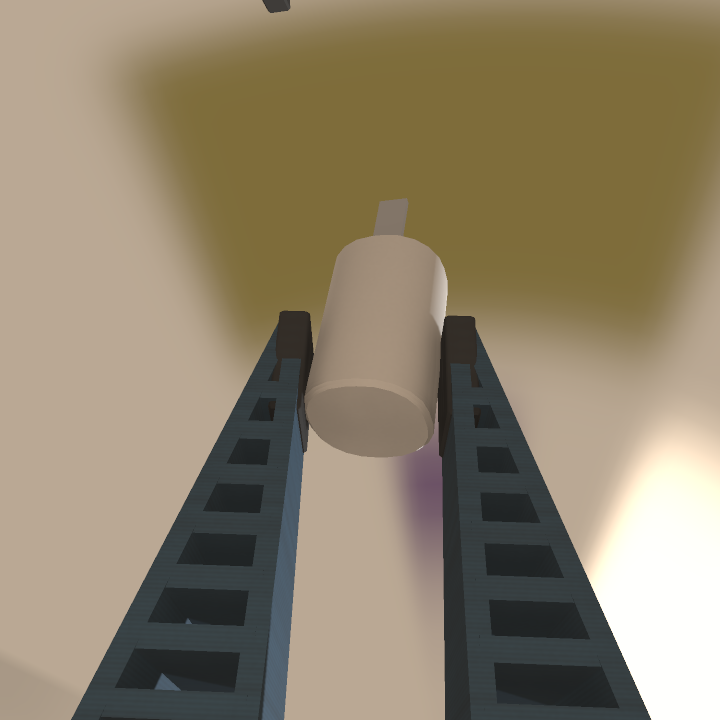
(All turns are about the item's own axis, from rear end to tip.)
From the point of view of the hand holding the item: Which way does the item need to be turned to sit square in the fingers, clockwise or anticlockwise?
Clockwise

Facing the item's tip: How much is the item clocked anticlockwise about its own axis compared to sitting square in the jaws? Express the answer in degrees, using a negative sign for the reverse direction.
-15

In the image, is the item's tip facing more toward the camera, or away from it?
Away
